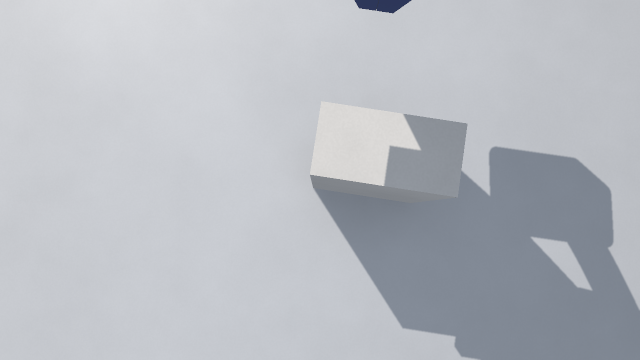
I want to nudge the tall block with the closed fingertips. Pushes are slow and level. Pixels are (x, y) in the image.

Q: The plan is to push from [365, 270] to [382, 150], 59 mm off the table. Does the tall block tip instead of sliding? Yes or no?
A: Yes
